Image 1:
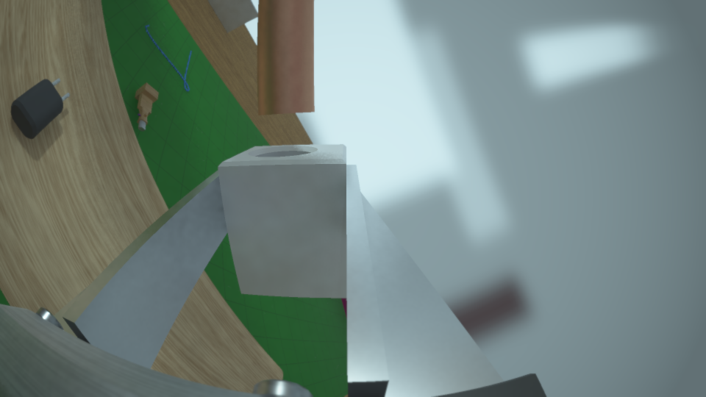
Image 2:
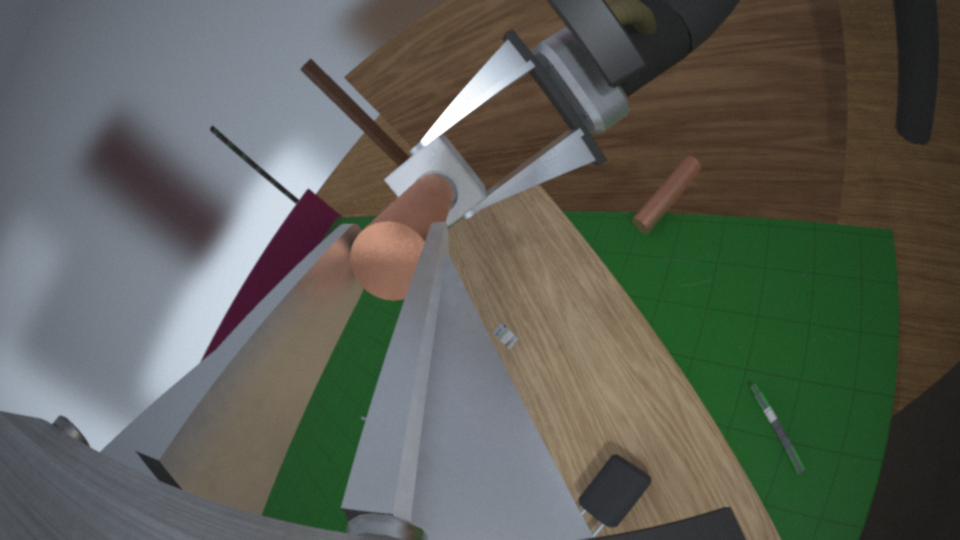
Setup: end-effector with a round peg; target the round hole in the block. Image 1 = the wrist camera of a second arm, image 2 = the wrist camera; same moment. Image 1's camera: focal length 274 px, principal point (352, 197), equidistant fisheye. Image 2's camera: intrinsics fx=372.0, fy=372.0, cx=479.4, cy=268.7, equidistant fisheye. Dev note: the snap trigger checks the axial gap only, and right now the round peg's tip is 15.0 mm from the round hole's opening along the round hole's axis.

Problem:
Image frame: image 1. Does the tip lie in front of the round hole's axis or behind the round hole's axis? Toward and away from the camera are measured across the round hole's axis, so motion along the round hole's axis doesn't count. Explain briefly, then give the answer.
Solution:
Tip at (286, 113), round hole at (282, 150)
Gap along the axis ≈ 15.0 mm
Pushed straight in, it lands at (287, 150)
Its miss has a component of 0.5 px toward the viewer
Scale that way ≈ 0.37 px/mm
Offset = 0.5 / 0.37 = 1.4 mm
Answer: In front
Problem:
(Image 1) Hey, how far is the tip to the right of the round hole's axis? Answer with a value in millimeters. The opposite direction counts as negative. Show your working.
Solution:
Tip at (286, 113), round hole at (282, 150)
Gap along the axis ≈ 15.0 mm
Pushed straight in, it lands at (287, 150)
Its miss has a component of 4.9 px to the right
Scale that way ≈ 2.47 px/mm
Offset = 4.9 / 2.47 = 2.0 mm
Answer: 2.0
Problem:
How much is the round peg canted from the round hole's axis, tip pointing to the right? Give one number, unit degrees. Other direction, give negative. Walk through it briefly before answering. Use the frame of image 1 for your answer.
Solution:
Tip at (286, 113)
30 mm back along its center line: (285, 39)
If it were straight, that would be at (286, 39)
The difference has a component of 0.7 px to the left
At about 2.56 px/mm, that's 0.7 / 2.56 = 0.3 mm
Its tail end leans asin(0.3 / 30) = 1° that way, so its tip points to the right
Answer: 1
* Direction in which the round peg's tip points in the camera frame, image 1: [0.01, 0.95, 0.31]
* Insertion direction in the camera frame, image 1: [0.00, 0.95, 0.32]
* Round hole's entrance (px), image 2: (436, 195)
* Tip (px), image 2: (431, 195)
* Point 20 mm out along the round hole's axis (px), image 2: (432, 201)
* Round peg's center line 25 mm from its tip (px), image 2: (425, 204)
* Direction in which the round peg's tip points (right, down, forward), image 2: [-0.01, -0.36, 0.93]
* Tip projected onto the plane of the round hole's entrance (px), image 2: (434, 190)
